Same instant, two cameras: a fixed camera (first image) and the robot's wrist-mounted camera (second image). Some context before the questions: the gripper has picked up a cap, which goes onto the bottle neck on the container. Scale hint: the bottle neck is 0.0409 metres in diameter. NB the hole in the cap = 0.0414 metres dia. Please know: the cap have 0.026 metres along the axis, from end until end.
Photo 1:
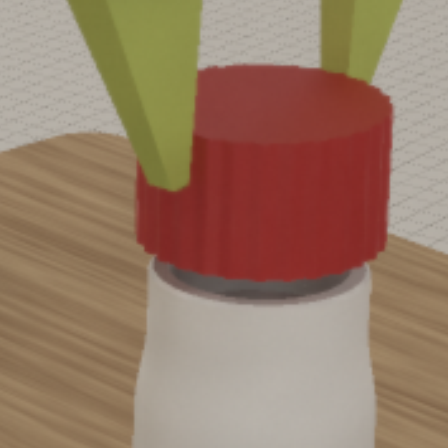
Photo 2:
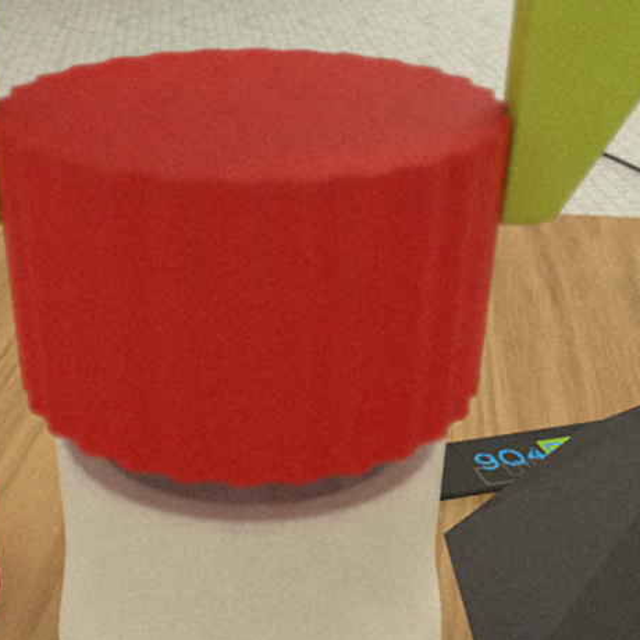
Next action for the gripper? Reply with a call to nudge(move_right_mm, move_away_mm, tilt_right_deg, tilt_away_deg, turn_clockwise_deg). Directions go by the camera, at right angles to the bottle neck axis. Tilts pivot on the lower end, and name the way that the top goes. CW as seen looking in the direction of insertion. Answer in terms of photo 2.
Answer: nudge(0.0, 0.0, 0, 0, 0)
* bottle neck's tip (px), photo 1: (259, 266)
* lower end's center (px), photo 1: (260, 235)
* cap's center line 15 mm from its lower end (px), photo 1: (262, 160)
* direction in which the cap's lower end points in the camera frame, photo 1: [0.03, 0.93, 0.37]
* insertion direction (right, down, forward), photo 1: [0.03, 0.93, 0.37]
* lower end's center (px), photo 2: (250, 366)
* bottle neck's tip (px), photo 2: (250, 417)
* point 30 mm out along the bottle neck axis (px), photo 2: (250, 128)
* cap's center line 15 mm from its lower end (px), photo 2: (250, 224)
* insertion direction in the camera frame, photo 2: [0.00, 0.84, 0.55]
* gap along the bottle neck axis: 6 mm
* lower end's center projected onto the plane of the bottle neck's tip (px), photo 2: (250, 417)
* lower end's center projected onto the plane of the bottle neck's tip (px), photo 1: (259, 266)
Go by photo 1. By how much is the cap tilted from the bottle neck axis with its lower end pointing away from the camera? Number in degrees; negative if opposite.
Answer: 0
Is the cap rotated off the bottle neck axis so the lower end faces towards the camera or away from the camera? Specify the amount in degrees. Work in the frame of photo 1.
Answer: 0°
